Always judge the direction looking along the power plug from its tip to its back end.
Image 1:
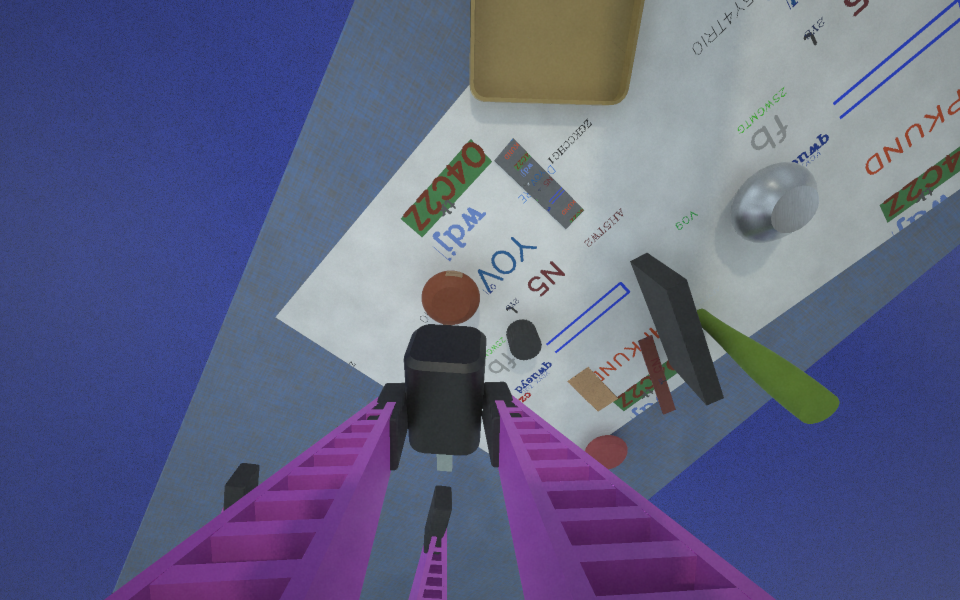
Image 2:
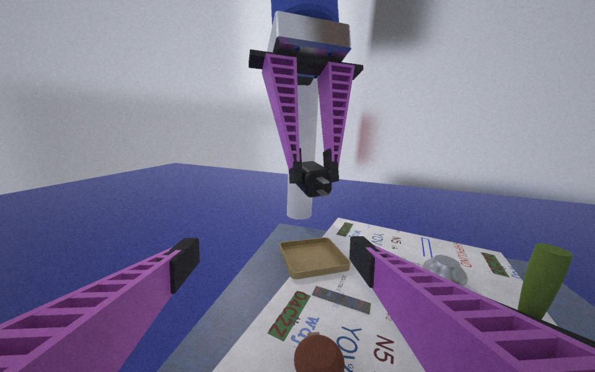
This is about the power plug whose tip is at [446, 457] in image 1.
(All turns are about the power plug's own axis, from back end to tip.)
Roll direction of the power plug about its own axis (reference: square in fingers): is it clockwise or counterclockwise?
counterclockwise
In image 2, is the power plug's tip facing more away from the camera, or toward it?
toward
